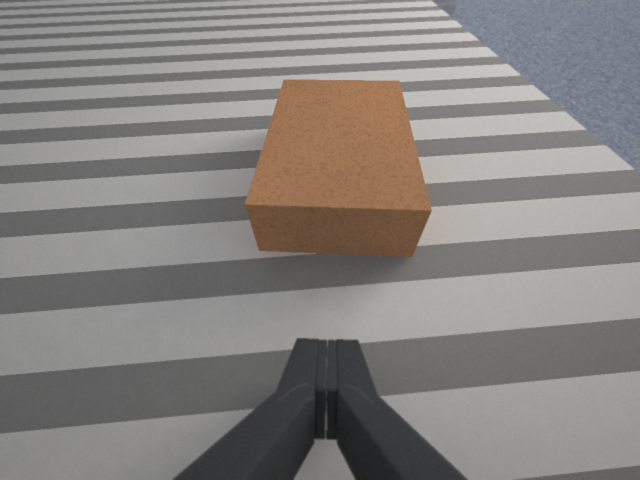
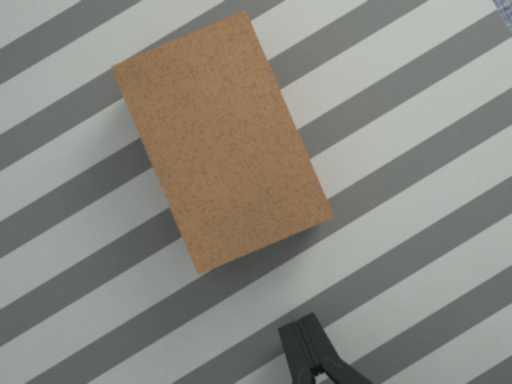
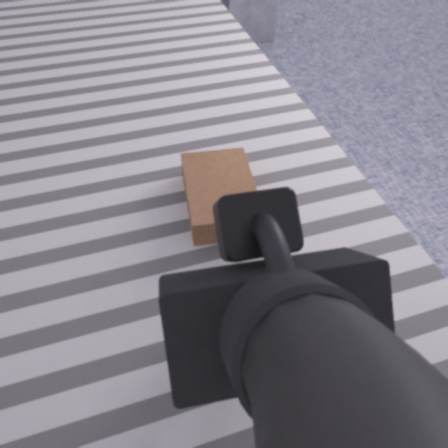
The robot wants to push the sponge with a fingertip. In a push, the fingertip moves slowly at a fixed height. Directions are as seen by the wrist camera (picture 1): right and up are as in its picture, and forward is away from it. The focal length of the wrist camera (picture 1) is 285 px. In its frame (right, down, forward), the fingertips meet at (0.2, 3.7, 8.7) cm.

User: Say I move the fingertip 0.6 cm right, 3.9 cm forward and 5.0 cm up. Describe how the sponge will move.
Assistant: It slides along with almost no turn.
